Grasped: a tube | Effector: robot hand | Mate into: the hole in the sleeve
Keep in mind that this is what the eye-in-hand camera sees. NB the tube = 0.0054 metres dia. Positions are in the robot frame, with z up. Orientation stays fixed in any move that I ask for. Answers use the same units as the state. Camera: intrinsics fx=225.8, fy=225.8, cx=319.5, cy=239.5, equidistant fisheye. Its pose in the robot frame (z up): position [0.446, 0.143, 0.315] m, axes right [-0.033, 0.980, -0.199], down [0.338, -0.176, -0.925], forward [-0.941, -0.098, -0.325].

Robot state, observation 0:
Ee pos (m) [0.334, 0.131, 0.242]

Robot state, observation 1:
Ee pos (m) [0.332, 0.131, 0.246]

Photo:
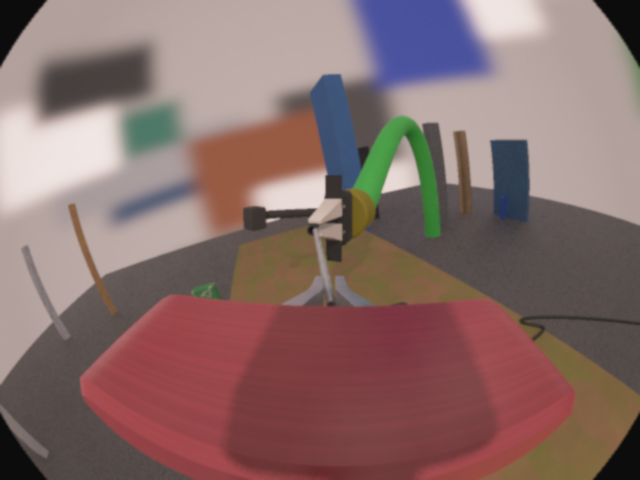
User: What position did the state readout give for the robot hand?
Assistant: [0.332, 0.131, 0.246]

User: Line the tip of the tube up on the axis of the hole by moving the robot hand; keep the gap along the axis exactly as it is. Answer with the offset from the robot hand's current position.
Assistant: [0.000, -0.005, -0.001]

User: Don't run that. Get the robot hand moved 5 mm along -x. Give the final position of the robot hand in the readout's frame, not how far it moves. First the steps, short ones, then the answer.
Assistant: Now at [0.332, 0.131, 0.246]
Move by [-0.005, 0.000, 0.000]
x: 0.332 - 0.005 = 0.327
y: 0.131 + 0.000 = 0.131
z: 0.246 + 0.000 = 0.246
Answer: [0.327, 0.131, 0.246]

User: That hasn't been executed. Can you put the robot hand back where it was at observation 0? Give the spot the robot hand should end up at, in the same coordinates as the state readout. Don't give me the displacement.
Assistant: [0.334, 0.131, 0.242]
